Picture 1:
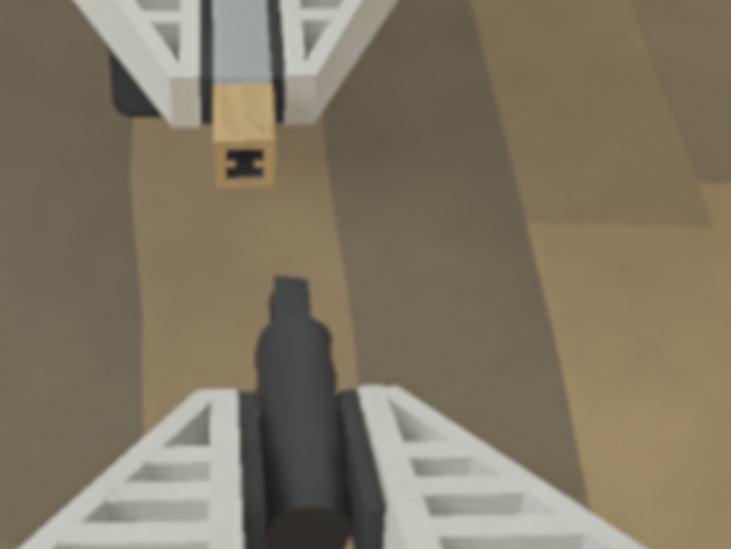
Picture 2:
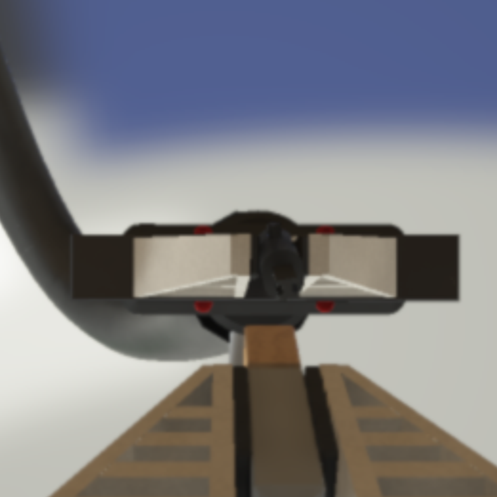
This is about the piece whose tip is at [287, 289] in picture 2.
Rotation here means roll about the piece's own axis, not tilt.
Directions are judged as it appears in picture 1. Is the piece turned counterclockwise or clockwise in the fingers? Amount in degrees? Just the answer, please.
clockwise, 9°
